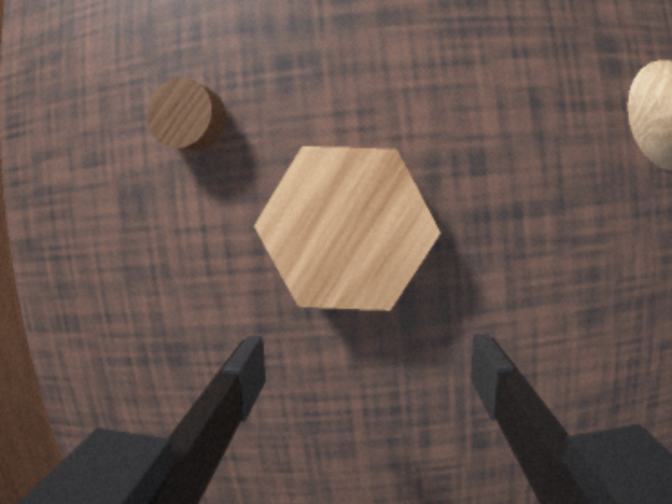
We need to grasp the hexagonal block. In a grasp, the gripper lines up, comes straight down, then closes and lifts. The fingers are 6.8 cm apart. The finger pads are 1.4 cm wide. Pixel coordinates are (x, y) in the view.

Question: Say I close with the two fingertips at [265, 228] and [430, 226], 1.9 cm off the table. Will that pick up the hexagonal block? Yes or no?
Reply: No
